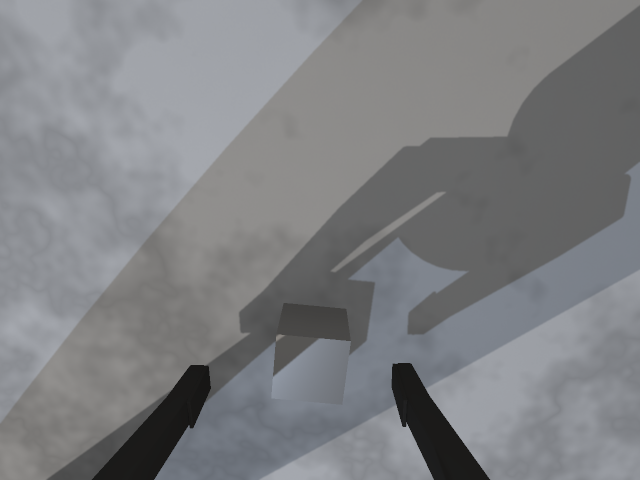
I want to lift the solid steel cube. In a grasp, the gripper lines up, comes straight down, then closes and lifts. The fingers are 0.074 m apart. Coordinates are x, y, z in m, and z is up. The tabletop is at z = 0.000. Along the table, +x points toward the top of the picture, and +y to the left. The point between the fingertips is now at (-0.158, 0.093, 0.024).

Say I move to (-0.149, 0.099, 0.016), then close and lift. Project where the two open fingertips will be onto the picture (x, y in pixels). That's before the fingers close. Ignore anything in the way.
(200, 346) and (376, 344)

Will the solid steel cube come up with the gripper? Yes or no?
Yes

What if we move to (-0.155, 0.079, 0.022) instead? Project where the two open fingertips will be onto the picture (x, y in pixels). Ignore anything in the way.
(245, 366) and (426, 364)

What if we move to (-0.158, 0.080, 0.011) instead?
(249, 358) and (417, 356)

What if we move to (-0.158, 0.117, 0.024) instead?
(152, 376) and (333, 374)
